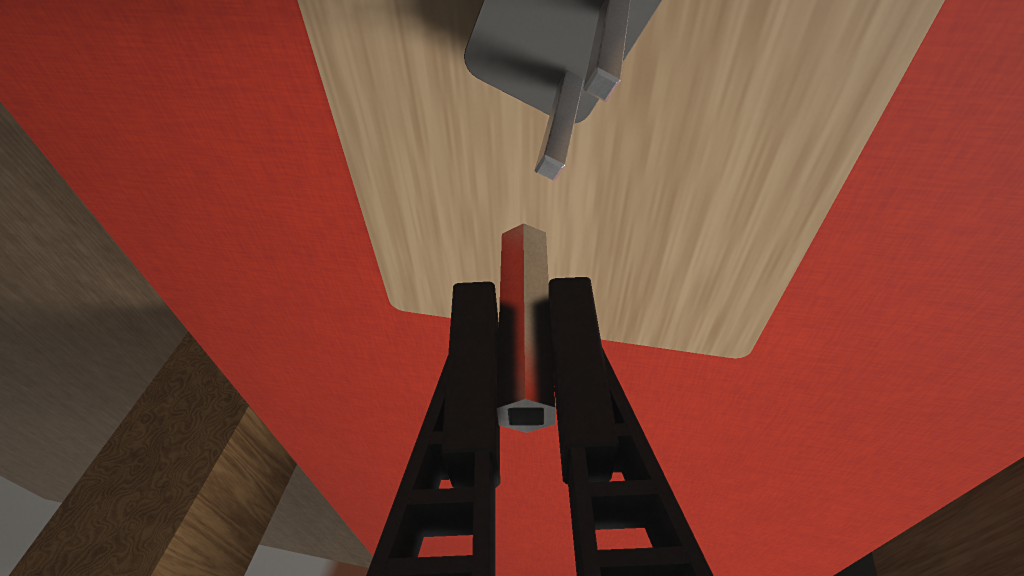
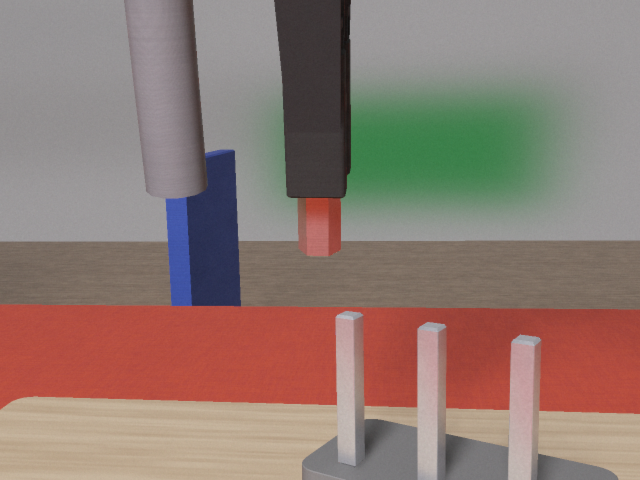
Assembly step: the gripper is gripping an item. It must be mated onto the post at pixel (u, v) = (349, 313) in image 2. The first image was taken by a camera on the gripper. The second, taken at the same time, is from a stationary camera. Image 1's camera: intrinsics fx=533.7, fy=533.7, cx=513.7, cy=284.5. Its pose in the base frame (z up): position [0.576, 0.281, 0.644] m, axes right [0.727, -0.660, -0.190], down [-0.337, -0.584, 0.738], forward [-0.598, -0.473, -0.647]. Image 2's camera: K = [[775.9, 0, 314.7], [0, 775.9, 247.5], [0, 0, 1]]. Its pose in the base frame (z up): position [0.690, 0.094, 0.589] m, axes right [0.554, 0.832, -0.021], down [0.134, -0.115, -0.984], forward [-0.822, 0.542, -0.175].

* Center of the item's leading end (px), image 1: (524, 241)
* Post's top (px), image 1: (549, 170)
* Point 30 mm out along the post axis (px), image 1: (529, 249)
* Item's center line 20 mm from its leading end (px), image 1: (524, 300)
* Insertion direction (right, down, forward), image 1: [0.19, -0.74, 0.65]
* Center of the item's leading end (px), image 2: (319, 250)
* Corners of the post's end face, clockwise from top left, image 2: (337, 314), (346, 310), (361, 312), (352, 316)
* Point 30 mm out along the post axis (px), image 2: (348, 213)
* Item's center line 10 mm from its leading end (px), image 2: (319, 218)
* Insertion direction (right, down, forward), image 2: [0.02, 0.98, 0.18]
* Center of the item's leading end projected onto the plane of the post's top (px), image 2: (320, 310)
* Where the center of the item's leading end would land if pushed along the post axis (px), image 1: (536, 195)
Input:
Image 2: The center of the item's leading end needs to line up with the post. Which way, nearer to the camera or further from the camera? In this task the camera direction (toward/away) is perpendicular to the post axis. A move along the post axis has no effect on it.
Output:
Nearer
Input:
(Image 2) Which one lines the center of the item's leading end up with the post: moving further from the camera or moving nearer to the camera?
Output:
Nearer
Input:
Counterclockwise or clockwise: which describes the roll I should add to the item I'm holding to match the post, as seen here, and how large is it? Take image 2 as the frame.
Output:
Clockwise, 26°.
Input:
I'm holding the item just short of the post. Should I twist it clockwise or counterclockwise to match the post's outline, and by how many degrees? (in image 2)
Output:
Clockwise, 26 degrees.
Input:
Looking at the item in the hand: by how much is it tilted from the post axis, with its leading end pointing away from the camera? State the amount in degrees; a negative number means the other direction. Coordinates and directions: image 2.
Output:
11
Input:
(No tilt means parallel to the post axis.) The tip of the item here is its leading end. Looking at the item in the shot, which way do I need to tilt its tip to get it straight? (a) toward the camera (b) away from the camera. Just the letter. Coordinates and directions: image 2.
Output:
a
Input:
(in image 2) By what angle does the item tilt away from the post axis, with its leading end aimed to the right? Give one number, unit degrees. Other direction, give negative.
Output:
-1
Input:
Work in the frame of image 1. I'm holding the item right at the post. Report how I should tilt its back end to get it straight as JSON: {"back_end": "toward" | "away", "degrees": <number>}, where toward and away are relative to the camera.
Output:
{"back_end": "away", "degrees": 4}
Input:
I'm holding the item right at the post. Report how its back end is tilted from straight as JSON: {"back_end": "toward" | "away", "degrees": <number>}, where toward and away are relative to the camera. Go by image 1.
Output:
{"back_end": "toward", "degrees": 4}
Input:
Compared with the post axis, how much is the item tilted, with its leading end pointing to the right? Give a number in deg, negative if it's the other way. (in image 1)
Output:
-10
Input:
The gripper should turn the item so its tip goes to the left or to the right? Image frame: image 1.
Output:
So the tip goes to the right.
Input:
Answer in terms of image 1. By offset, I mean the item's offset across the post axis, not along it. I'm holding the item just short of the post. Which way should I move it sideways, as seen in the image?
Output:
Right.
